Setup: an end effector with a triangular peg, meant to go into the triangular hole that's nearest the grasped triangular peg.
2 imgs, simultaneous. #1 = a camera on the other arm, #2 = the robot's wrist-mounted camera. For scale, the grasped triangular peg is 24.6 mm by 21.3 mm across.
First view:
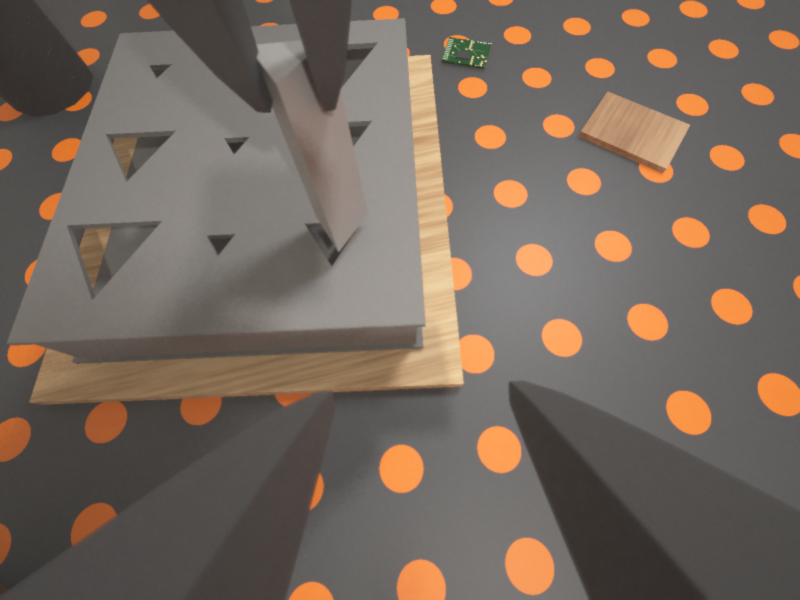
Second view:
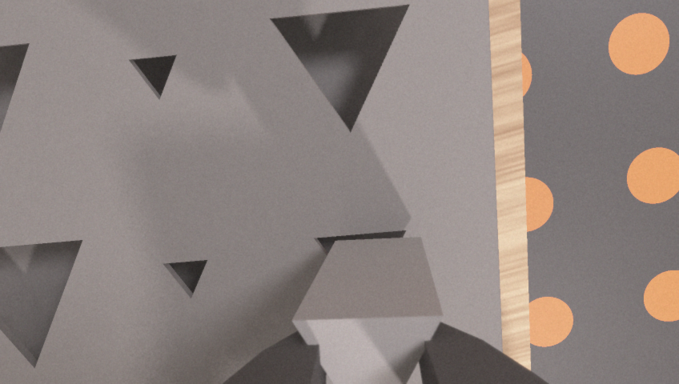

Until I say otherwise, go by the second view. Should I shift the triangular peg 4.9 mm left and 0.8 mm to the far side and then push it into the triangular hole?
Not yet. Tilt the triangular peg's back end 3° right and 7° to the far side, pivoting on its tip. Then make that move, and guide it straight in.
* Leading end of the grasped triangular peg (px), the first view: [341, 226]
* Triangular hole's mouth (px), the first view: [332, 236]
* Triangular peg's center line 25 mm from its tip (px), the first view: [327, 185]
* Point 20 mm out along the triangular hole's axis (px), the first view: [323, 211]
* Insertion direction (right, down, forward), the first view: [0.03, 0.38, 0.92]
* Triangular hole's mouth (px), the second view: [362, 259]
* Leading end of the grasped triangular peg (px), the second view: [379, 263]
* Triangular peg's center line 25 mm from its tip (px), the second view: [377, 284]
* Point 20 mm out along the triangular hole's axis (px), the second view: [363, 284]
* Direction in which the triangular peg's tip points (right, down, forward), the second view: [0.09, -0.09, 0.99]
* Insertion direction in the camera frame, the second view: [0.02, -0.22, 0.98]
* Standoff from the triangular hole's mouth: 6.6 mm
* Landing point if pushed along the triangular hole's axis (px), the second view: [378, 255]
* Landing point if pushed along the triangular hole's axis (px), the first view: [343, 234]
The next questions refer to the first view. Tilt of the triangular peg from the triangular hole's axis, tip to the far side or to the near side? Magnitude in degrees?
Near side, 8°
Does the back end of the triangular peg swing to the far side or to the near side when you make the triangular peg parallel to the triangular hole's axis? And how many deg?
Near side, 8°
